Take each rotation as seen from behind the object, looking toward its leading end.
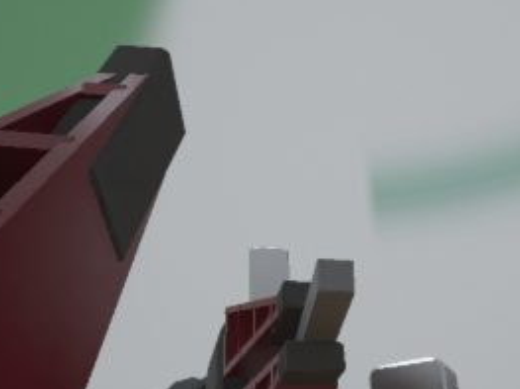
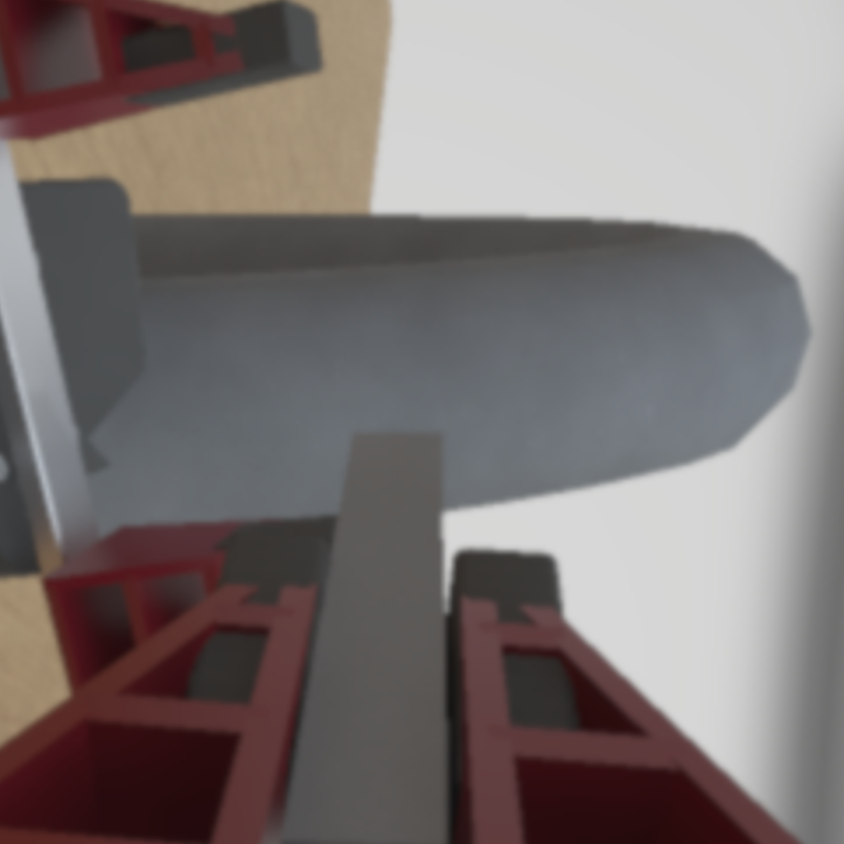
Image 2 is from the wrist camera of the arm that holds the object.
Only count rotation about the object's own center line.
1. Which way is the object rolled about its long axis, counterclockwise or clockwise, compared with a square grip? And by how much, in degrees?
counterclockwise, 4 degrees
